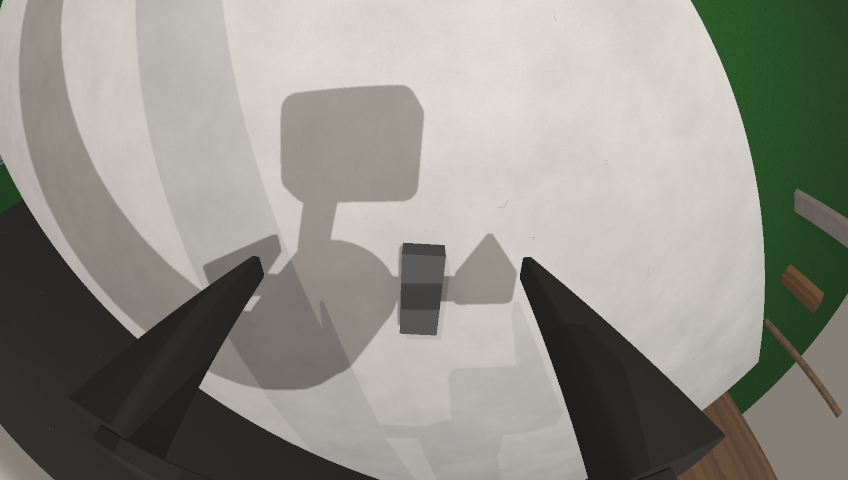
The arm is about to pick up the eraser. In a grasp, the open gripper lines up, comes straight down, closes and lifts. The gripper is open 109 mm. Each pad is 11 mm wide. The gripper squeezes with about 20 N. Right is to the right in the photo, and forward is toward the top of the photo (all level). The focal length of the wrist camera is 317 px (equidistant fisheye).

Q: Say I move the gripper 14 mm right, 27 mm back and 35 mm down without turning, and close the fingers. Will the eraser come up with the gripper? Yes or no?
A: Yes

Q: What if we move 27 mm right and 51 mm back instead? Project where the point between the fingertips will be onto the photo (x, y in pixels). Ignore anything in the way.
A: (448, 355)

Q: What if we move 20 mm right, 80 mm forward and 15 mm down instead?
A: (436, 53)

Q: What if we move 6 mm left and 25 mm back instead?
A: (376, 316)
